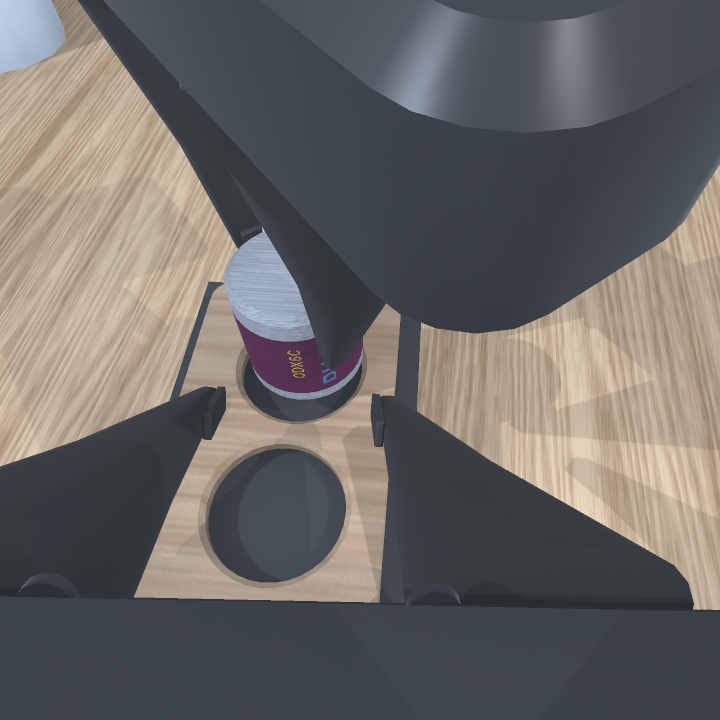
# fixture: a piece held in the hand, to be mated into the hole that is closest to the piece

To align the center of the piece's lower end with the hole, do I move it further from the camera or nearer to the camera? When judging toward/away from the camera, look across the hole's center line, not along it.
nearer

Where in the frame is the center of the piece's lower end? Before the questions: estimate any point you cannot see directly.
(308, 354)

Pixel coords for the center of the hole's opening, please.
(301, 364)

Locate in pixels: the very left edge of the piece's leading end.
(259, 364)

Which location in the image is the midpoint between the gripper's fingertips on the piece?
(293, 309)

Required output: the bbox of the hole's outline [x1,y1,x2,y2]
[240, 316, 362, 419]

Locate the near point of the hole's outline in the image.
(312, 417)

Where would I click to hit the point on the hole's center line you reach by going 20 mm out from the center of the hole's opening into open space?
(293, 327)

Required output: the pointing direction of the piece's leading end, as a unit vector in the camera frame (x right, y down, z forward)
[0.02, 0.54, 0.84]

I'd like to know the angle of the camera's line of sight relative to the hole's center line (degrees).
34°

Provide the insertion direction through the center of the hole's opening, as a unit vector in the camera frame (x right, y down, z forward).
[0.02, 0.54, 0.84]

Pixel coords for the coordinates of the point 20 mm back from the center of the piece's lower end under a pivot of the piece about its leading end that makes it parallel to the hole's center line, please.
(300, 315)

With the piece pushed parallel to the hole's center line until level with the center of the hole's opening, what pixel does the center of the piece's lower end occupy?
(309, 360)
